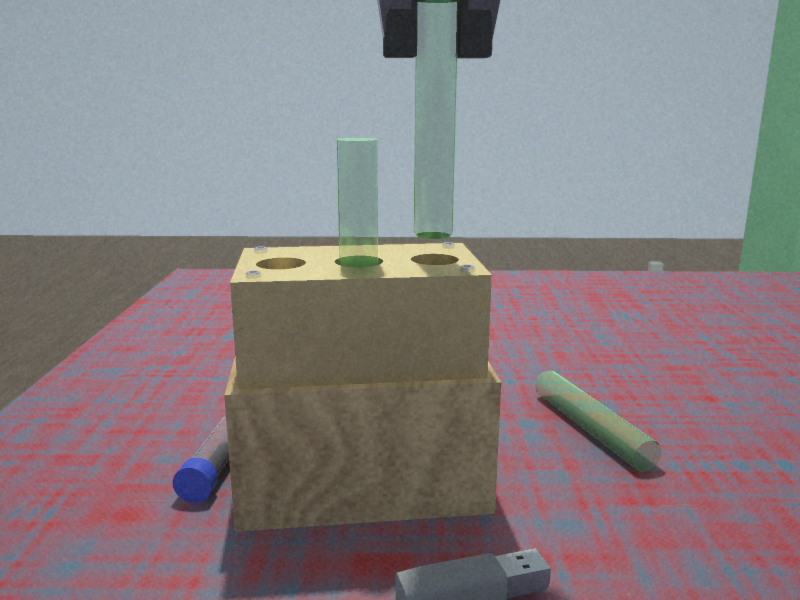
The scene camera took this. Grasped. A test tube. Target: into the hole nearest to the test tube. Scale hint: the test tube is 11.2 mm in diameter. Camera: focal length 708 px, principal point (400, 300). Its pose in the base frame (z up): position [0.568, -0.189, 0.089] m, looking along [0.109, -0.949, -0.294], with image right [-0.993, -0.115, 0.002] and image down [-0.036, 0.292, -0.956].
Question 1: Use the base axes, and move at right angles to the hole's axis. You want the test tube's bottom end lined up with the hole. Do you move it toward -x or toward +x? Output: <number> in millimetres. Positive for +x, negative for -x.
-0.5
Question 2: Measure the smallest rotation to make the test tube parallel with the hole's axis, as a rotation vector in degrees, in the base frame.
[0, 0, 0]
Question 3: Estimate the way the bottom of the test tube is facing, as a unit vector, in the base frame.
[0.00, 0.00, -1.00]
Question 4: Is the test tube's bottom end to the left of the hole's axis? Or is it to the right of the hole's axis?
left
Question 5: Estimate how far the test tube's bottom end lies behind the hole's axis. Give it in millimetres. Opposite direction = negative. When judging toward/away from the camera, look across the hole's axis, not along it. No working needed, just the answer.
-1.1
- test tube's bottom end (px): (433, 235)
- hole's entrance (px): (434, 259)
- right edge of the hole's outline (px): (458, 259)
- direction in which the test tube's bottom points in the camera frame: [0.00, 0.96, 0.30]
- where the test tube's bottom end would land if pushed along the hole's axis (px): (432, 260)
